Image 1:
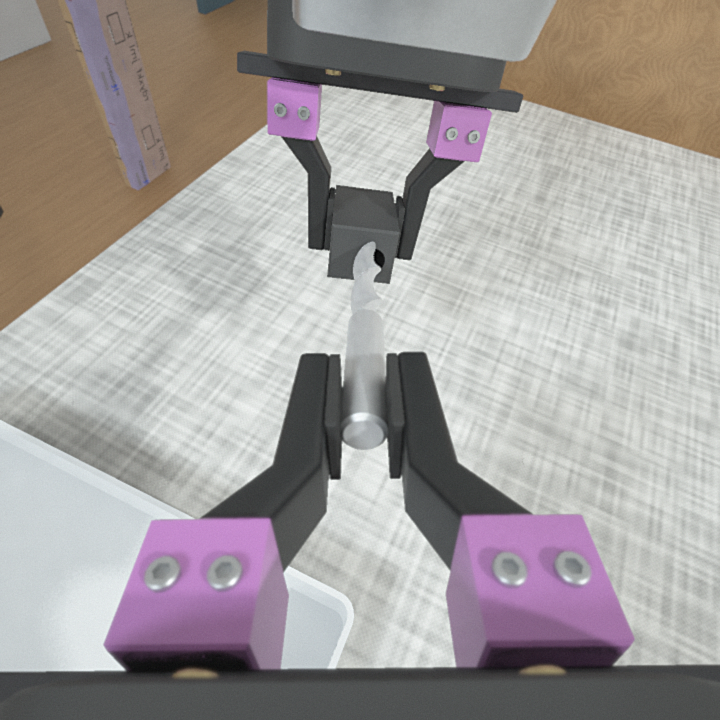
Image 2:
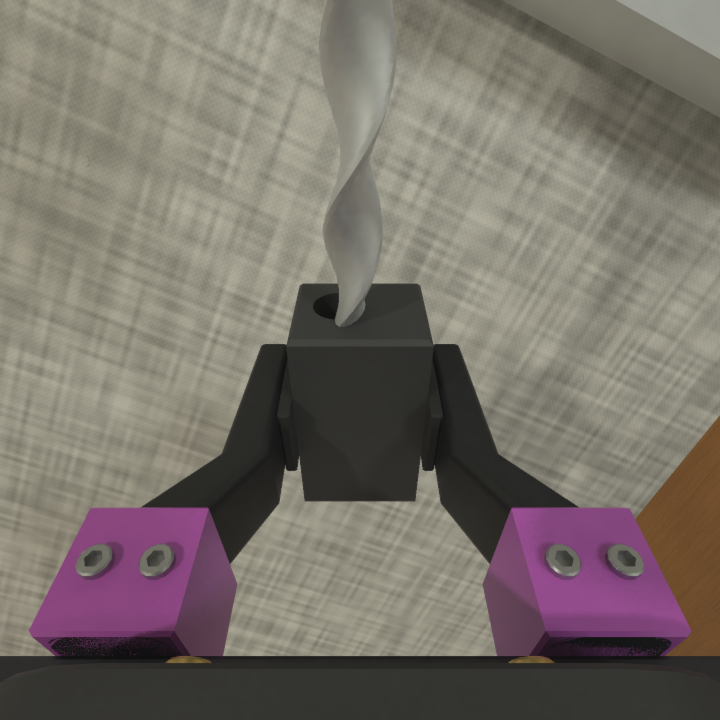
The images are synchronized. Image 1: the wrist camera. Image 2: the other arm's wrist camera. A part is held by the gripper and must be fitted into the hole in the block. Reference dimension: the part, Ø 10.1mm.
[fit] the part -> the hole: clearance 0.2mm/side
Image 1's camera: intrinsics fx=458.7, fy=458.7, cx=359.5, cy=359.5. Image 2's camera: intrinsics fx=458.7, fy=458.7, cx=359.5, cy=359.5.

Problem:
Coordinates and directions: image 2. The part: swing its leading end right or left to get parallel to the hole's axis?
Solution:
Right

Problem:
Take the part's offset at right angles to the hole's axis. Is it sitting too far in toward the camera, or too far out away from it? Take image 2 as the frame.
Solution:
Too far in toward the camera

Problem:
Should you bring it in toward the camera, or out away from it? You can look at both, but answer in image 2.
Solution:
Out away from it

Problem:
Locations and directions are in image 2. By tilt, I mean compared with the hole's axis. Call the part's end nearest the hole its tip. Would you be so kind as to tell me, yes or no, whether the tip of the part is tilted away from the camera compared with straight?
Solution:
Yes

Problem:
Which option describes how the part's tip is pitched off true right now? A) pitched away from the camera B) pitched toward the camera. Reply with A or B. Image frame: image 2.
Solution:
A
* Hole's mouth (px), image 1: [371, 260]
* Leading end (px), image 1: [367, 252]
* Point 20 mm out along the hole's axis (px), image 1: [373, 285]
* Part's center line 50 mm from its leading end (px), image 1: [366, 312]
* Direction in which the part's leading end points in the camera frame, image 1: [0.02, -0.55, 0.83]
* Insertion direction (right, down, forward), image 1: [0.00, -0.63, 0.78]
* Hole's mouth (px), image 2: [339, 305]
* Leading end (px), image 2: [350, 312]
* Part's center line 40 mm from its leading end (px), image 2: [357, 66]
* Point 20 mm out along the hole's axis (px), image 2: [336, 203]
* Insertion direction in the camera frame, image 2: [0.00, 0.80, 0.60]
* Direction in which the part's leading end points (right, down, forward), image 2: [-0.04, 0.74, 0.67]
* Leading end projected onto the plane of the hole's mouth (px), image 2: [350, 314]
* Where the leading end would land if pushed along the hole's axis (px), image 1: [367, 252]

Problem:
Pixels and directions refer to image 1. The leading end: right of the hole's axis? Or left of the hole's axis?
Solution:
Left

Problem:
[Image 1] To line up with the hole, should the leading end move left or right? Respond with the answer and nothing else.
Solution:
Right

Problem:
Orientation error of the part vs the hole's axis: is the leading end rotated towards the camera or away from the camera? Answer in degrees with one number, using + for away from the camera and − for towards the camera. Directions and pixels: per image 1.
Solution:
5.6

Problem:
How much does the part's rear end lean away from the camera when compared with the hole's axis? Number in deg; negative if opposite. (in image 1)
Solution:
-5.6
